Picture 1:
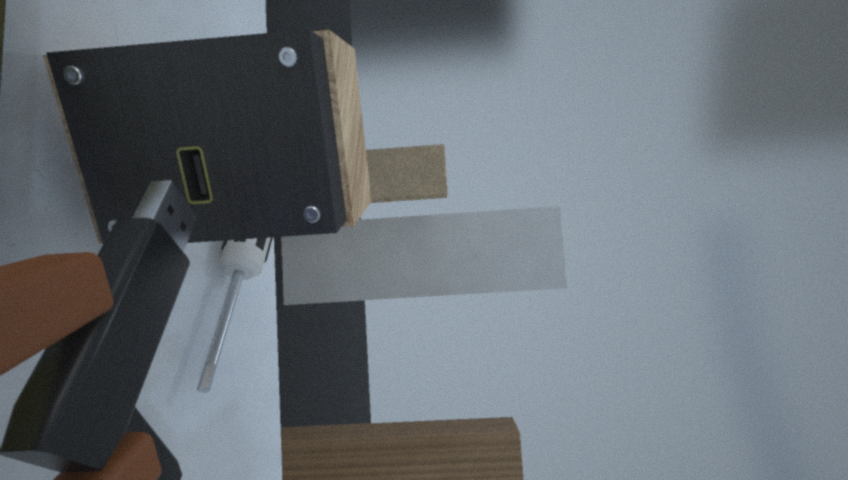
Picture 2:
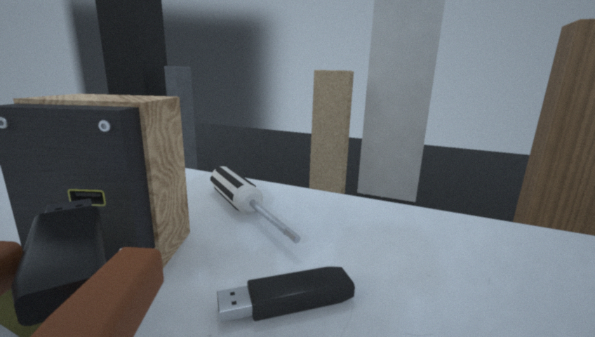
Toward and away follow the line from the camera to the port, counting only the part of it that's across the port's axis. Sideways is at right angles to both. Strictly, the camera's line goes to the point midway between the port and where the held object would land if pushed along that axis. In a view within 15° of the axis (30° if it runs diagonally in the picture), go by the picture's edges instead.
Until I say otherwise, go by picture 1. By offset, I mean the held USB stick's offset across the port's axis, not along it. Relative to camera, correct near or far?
Far
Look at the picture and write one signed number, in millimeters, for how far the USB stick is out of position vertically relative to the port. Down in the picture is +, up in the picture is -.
+4 mm
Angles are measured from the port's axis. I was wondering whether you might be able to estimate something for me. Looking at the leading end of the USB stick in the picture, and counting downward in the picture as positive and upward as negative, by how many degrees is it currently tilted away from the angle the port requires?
-34.0°
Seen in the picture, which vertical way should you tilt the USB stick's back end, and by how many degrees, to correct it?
Up, 34.0°
